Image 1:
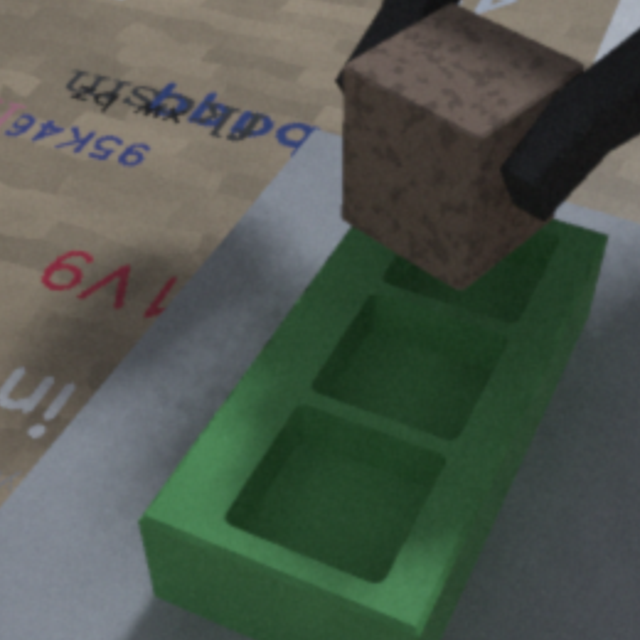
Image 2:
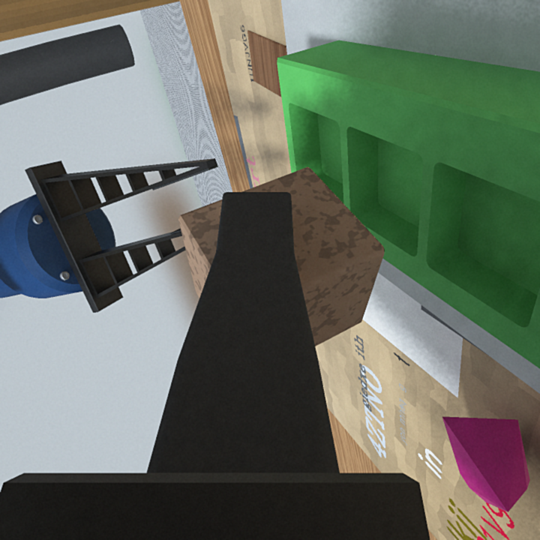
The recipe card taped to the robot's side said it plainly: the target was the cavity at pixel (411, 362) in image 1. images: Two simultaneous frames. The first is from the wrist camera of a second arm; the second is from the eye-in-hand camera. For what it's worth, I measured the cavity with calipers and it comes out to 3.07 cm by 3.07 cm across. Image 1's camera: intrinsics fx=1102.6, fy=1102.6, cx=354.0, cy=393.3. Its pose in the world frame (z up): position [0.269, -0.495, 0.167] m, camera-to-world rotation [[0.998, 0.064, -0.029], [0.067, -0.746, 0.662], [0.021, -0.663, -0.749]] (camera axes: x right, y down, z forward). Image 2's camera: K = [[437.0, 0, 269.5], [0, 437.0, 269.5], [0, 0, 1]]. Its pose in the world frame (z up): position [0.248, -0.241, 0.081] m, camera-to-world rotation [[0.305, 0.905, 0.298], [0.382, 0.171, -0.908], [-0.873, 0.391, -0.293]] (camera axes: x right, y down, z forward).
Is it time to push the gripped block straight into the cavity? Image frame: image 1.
No. Twist the gripped block 17.7° counterclockwise, as seen from its rear end. Shift the gripped block 4.3 mm left and 14.0 mm to the near side. Then slide it straight in.
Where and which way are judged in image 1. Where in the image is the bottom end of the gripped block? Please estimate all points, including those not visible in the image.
[448, 218]
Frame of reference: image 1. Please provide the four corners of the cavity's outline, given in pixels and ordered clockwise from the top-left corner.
[372, 291], [510, 336], [455, 443], [307, 389]
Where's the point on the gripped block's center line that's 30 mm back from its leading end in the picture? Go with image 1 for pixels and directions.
[463, 78]
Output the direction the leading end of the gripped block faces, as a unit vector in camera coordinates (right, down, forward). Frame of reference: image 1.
[-0.02, 0.66, 0.75]
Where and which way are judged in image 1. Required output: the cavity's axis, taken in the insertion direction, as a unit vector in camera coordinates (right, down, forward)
[-0.02, 0.66, 0.75]
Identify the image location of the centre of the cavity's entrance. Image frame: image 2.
[381, 191]
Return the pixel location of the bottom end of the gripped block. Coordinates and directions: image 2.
[336, 246]
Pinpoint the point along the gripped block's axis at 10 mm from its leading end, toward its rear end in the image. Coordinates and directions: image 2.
[301, 262]
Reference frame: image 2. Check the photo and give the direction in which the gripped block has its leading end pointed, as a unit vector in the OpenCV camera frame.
[0.87, -0.39, 0.29]
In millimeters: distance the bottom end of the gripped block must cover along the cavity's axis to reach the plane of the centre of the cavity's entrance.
25.5 mm
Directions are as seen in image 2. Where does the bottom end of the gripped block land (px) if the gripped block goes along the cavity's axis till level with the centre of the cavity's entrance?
[418, 209]
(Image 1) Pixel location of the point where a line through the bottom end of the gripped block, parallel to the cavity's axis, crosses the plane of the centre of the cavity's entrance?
[437, 315]
